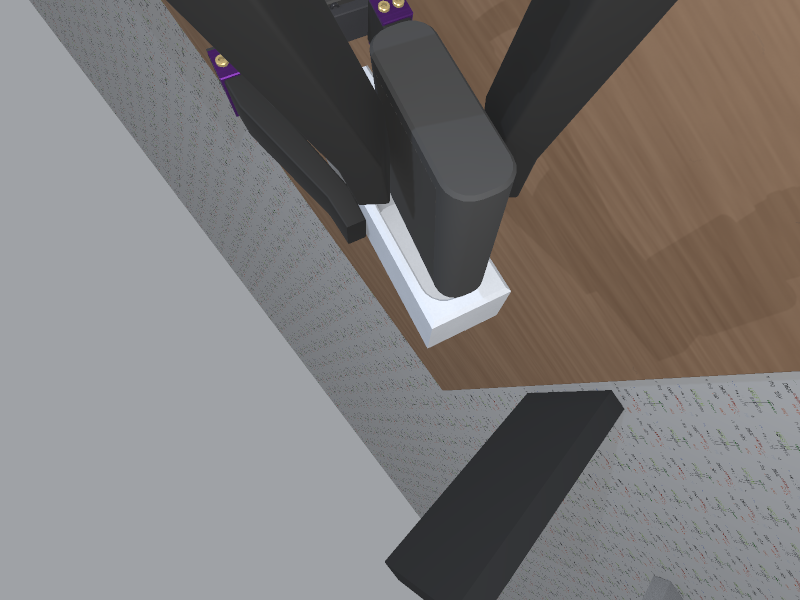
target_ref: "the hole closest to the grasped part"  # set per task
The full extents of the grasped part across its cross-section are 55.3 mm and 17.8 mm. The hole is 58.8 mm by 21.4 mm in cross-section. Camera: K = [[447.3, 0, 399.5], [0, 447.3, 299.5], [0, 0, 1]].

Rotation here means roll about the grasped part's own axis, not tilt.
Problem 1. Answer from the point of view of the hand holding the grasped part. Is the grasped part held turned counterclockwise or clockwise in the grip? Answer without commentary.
Counterclockwise
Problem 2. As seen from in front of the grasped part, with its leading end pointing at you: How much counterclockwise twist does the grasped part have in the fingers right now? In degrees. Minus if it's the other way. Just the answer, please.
-23
